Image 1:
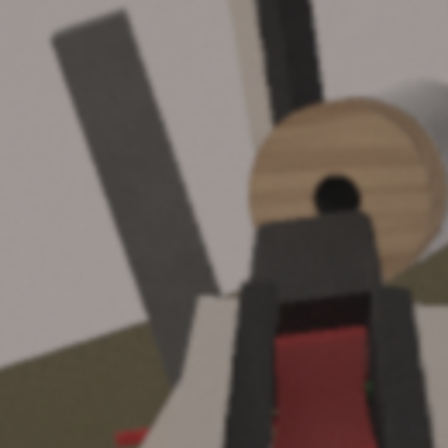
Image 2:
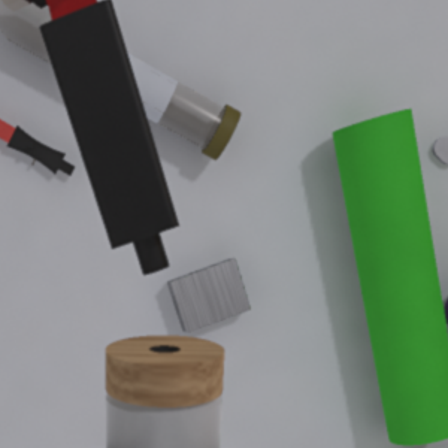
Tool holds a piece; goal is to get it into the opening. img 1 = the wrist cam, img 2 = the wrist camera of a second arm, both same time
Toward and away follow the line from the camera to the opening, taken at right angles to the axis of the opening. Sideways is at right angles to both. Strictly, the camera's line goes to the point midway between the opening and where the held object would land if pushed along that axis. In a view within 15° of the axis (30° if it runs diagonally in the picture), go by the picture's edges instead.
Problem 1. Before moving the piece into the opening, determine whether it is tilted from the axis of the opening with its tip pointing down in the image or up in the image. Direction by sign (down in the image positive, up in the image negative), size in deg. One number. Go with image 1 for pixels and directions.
-10
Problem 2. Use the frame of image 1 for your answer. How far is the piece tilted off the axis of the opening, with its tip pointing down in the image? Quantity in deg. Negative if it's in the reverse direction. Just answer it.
-10
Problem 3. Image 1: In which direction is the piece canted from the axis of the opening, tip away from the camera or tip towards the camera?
Away
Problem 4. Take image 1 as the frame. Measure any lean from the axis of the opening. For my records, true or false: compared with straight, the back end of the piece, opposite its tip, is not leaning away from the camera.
True
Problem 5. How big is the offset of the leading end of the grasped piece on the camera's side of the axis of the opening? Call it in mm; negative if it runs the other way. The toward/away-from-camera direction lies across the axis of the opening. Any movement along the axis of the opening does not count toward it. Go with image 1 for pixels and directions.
0
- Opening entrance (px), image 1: [337, 198]
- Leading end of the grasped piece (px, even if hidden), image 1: [316, 248]
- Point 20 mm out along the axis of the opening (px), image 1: [255, 235]
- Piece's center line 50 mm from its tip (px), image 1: [323, 431]
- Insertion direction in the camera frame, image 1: [0.39, -0.22, 0.90]
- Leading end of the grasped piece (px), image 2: [156, 270]
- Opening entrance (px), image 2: [164, 349]
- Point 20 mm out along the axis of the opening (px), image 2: [168, 196]
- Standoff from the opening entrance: 10 mm
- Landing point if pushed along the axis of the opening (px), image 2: [155, 344]
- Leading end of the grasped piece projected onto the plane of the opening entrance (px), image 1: [354, 229]
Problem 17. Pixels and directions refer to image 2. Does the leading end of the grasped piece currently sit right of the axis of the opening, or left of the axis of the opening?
Left
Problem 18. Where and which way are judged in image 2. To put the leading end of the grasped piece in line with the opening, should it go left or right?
Right
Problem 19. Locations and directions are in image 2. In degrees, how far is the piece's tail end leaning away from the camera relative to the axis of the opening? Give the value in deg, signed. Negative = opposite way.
+4
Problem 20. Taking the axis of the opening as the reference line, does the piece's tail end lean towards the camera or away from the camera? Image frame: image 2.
Away
